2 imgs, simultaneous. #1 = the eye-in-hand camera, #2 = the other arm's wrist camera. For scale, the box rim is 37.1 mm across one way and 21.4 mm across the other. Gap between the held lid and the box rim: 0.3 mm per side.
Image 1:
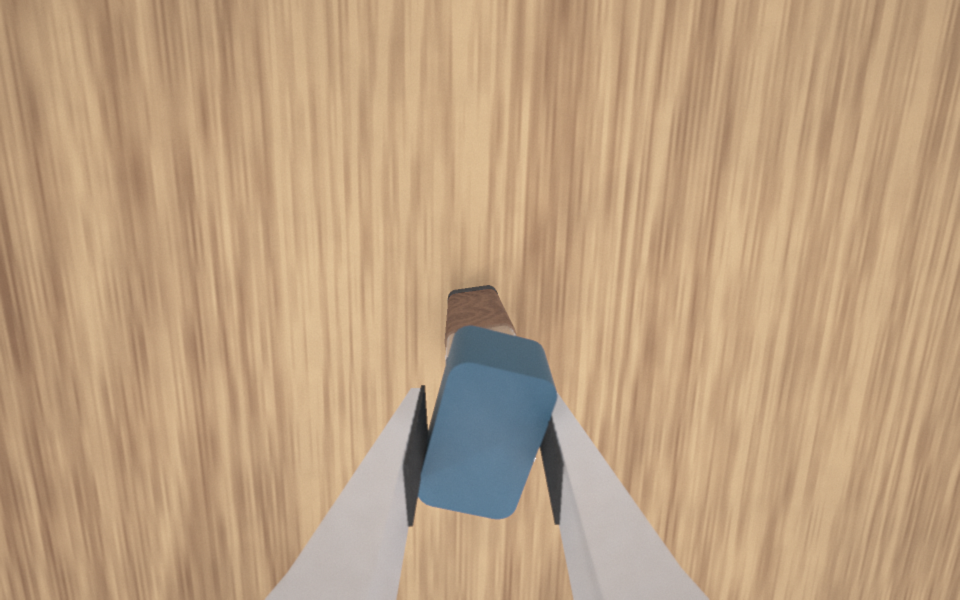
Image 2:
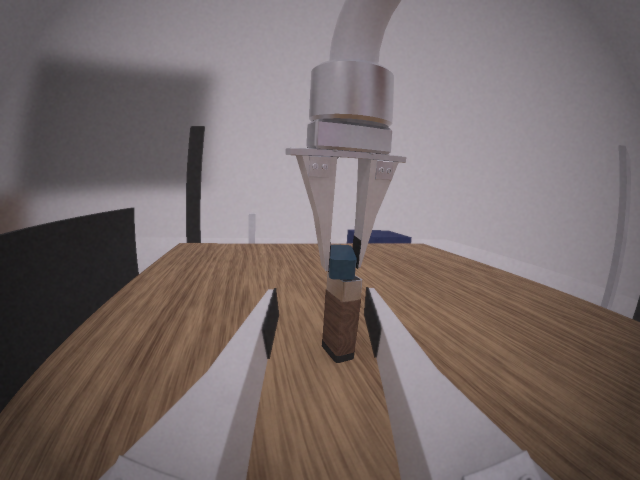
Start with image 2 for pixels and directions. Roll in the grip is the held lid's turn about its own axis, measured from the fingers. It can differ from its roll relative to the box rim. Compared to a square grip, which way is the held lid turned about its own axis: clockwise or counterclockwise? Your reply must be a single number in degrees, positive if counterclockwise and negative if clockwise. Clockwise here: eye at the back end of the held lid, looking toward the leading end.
-16
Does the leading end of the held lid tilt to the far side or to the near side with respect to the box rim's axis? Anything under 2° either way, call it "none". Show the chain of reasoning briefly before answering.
If it were straight, the held lid would be seen about 74° from end-on
It's seen about 65° from end-on
Its back end leans 74 - 65 = 9° to the near side, so its leading end points to the far side
Final answer: far side
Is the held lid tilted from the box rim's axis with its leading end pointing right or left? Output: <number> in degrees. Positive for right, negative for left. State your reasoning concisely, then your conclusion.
Leading end at [340, 270]
10 mm back along its center line: [340, 261]
If it were straight, that would be at [340, 260]
The difference has a component of 0.1 px right
At about 1.02 px/mm, that's 0.1 / 1.02 = 0.1 mm
Its back end leans asin(0.1 / 10) = 1° that way, so its leading end points left
Final answer: -1
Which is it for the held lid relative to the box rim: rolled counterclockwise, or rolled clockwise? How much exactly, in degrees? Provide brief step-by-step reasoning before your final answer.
Across its leading end, its midline runs from [328, 270] to [352, 270]
Matched to the box rim, that would run from [329, 272] to [350, 268]
So it's rolled about 22° clockwise
Final answer: 22° clockwise
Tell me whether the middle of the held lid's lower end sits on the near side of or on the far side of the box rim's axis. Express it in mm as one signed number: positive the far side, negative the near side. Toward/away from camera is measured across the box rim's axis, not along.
4.1
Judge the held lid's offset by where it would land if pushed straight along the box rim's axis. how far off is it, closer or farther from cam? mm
farther, 4.1 mm
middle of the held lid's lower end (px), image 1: [483, 398]
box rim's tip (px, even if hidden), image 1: [491, 411]
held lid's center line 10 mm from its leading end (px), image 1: [483, 420]
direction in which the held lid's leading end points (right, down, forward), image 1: [0.00, -0.35, 0.94]
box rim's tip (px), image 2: [344, 275]
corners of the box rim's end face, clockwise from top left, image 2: [326, 270], [344, 269], [363, 280], [344, 282]
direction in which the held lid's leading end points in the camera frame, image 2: [-0.05, 0.94, 0.33]
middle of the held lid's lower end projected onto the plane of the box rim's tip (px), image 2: [339, 273]
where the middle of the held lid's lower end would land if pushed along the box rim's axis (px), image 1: [482, 392]
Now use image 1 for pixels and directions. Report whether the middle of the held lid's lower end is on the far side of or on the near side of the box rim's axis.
near side
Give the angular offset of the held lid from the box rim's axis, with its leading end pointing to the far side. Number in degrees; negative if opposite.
-8
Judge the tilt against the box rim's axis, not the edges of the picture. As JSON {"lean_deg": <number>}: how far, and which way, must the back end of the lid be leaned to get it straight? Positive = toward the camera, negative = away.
{"lean_deg": 8}
